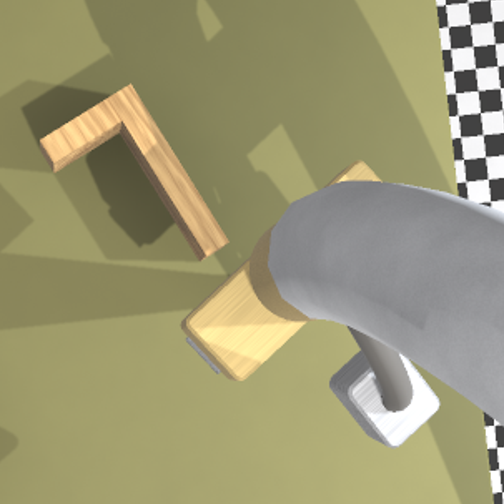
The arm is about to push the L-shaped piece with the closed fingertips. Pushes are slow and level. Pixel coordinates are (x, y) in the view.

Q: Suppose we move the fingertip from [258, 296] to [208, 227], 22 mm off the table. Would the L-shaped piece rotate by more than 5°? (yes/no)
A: no
